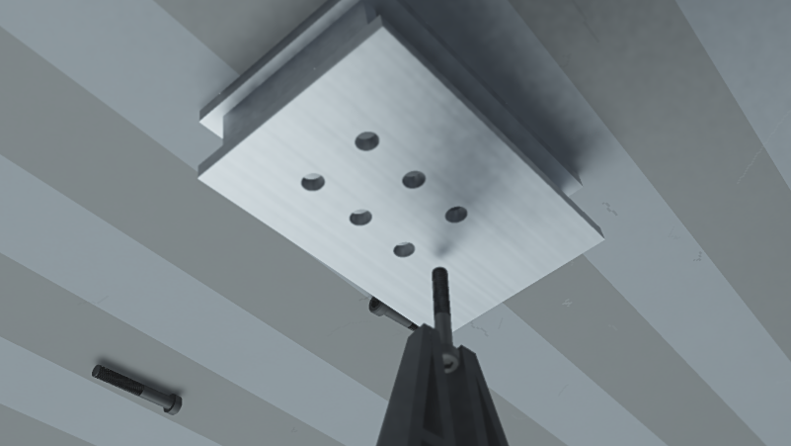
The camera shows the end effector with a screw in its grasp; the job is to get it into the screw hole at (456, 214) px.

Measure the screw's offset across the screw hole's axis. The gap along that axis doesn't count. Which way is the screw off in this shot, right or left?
It's off to the left.
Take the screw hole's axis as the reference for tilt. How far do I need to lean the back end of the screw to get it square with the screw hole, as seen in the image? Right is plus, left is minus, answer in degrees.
6°
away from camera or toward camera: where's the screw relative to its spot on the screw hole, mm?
away from camera, 9.6 mm
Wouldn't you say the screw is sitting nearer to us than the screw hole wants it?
No
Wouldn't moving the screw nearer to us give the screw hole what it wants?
Yes
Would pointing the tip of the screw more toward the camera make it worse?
No
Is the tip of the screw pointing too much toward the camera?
No
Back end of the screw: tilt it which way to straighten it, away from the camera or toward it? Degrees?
Away from the camera, 10°
